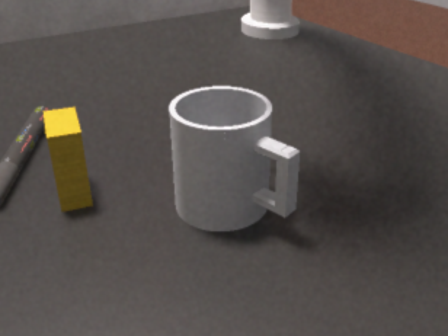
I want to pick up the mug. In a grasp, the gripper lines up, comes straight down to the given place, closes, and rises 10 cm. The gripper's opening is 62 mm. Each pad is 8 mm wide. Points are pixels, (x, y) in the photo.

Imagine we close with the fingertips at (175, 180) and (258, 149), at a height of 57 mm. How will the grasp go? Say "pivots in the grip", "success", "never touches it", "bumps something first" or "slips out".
bumps something first
